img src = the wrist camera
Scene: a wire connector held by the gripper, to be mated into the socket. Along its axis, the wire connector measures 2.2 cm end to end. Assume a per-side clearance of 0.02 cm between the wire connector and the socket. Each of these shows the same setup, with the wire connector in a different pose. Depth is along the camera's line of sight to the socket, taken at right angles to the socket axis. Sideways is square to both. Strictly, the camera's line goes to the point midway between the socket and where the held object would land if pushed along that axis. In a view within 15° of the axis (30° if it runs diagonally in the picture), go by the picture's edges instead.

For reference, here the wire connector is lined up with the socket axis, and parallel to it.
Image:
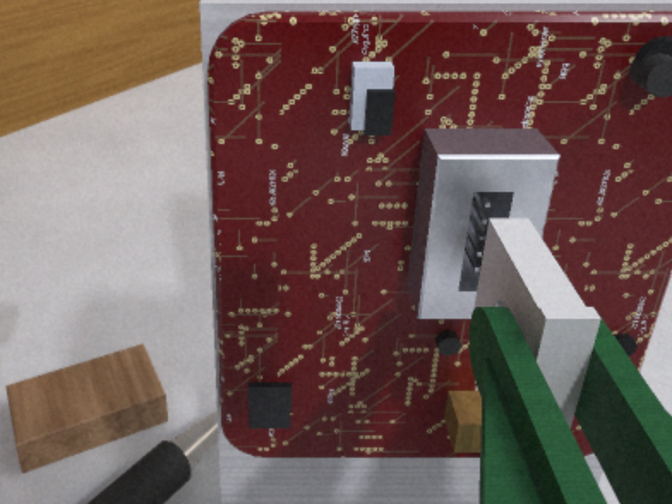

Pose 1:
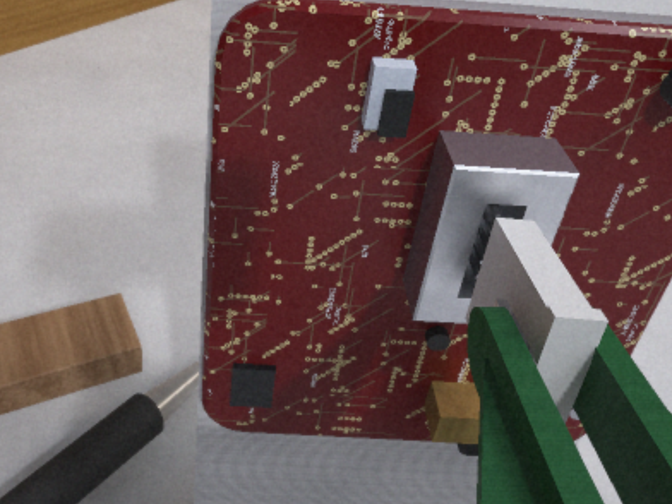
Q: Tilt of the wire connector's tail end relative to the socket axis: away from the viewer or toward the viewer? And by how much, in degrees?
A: Toward, 5.2°

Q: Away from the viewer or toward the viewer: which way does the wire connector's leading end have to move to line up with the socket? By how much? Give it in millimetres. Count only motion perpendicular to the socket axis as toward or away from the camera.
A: 0 mm

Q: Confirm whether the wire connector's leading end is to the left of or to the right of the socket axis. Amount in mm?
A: 0 mm

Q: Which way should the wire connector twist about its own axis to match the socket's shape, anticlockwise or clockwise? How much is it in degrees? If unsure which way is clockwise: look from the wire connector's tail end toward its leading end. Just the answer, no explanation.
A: Anticlockwise, 1.7°

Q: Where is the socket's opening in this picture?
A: [490, 254]

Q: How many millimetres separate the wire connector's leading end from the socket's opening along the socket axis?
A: 3 mm

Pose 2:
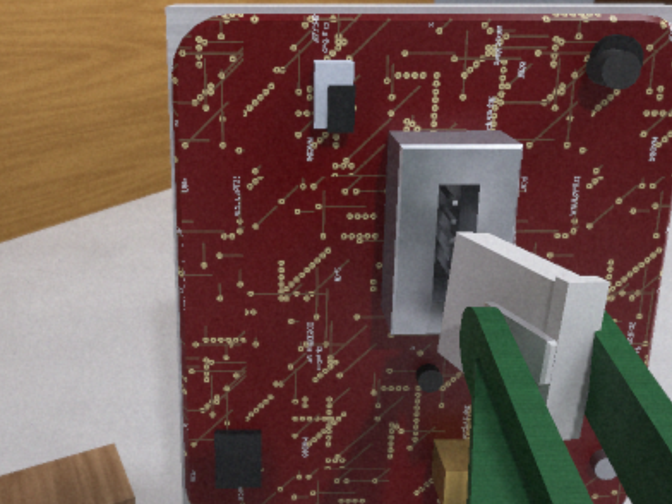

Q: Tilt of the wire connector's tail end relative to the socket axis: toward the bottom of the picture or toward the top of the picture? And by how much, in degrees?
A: Up, 2.9°

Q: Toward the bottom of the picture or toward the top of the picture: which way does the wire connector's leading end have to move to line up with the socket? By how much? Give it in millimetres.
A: Up, 6 mm

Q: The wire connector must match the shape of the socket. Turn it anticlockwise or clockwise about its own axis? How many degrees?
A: Anticlockwise, 7.4°

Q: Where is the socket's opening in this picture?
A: [455, 244]

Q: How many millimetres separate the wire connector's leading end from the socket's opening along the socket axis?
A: 3 mm

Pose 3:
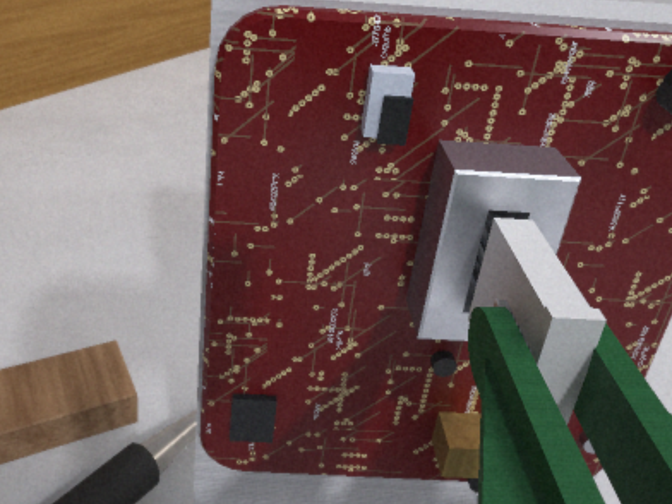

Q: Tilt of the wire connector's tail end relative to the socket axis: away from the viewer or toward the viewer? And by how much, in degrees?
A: Toward, 0.4°

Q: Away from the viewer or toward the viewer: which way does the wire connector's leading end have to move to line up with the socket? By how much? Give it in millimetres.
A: 0 mm

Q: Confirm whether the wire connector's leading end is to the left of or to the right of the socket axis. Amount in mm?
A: 0 mm

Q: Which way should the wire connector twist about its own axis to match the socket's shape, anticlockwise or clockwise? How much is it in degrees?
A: 0.0°

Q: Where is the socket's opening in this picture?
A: [494, 264]

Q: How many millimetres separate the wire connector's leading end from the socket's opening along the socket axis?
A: 1 mm

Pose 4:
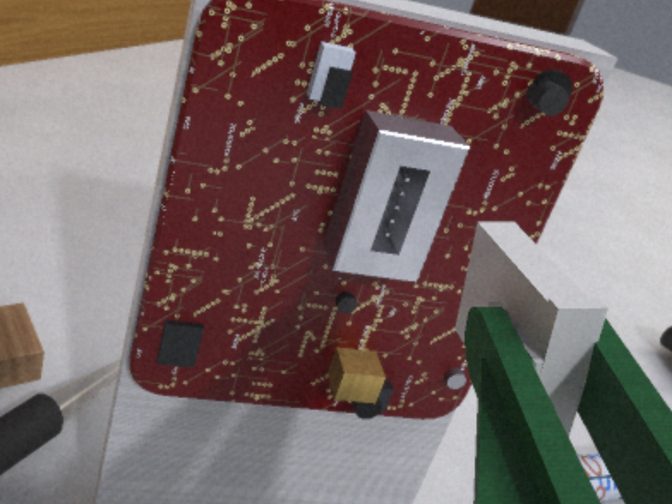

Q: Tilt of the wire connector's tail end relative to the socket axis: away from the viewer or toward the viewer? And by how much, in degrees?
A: Toward, 2.2°

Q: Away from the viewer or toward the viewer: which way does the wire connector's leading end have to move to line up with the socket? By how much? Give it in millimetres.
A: Away, 3 mm

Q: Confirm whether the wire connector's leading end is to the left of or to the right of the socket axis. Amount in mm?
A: Right, 6 mm

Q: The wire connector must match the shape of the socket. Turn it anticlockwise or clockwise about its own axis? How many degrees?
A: Clockwise, 8.9°

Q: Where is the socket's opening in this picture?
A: [399, 211]

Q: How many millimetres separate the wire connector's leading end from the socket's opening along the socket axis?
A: 28 mm

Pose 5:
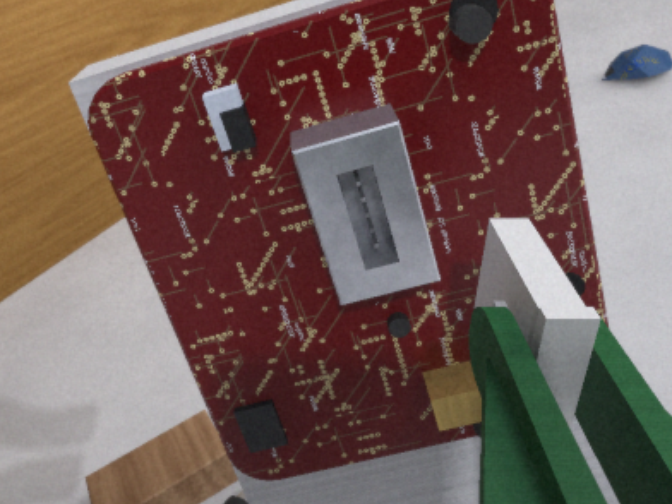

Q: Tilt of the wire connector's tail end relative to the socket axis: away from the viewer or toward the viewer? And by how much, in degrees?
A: Away, 5.7°

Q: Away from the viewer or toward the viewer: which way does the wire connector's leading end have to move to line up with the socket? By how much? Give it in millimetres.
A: Toward, 8 mm

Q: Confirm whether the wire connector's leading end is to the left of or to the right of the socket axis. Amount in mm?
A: Right, 15 mm

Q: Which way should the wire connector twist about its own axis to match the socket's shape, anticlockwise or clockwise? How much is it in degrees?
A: Anticlockwise, 17.6°

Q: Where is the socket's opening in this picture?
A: [368, 219]

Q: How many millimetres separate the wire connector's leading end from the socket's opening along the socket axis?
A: 14 mm
